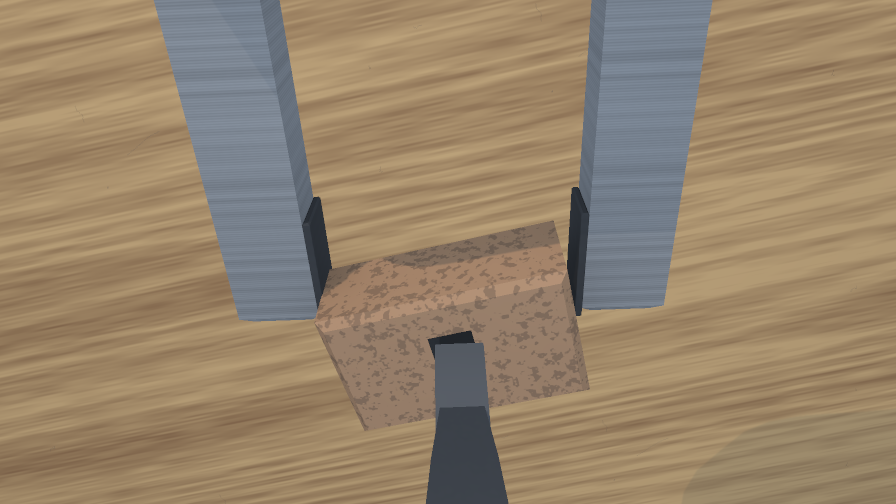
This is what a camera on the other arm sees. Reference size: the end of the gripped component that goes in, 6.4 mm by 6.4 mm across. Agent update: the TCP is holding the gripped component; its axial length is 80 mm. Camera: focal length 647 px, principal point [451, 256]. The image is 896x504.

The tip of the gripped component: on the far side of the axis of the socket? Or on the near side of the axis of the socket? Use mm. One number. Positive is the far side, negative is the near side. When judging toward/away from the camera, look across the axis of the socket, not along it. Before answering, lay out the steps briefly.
Tip at [459, 358], socket at [454, 351]
Gap along the axis ≈ 15.0 mm
Pushed straight in, it lands at [458, 293]
Its miss has a component of 57.8 px to the near side
Scale that way ≈ 4.99 px/mm
Offset = 57.8 / 4.99 = 11.6 mm
Answer: -11.6
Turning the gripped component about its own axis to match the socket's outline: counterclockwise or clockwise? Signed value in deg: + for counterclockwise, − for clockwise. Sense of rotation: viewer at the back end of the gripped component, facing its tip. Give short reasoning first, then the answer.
Across its tip, its midline runs from [435, 359] to [483, 358]
Matched to the socket, that would run from [436, 363] to [482, 354]
So it's rolled about 12° clockwise
Answer: 12
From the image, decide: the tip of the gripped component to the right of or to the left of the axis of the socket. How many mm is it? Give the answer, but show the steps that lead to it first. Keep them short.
Tip at [459, 358], socket at [454, 351]
Gap along the axis ≈ 15.0 mm
Pushed straight in, it lands at [458, 293]
Its miss has a component of 4.5 px right
Scale that way ≈ 6.32 px/mm
Offset = 4.5 / 6.32 = 0.7 mm
Answer: right, 0.7 mm
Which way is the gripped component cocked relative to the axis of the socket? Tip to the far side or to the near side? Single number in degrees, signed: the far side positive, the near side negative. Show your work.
Tip at [459, 358]
10 mm back along its center line: [462, 421]
If it were straight, that would be at [460, 414]
The difference has a component of 7.3 px to the far side
At about 5.86 px/mm, that's 7.3 / 5.86 = 1.2 mm
Its back end leans asin(1.2 / 10) = 7° that way, so its tip points to the near side
Answer: -7
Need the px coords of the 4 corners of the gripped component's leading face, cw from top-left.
[434, 343], [483, 341], [483, 373], [436, 375]
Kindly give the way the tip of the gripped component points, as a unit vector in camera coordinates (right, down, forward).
[-0.03, -0.64, 0.77]
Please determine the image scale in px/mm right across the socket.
6.1
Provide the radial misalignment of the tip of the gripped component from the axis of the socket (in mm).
11.6 mm
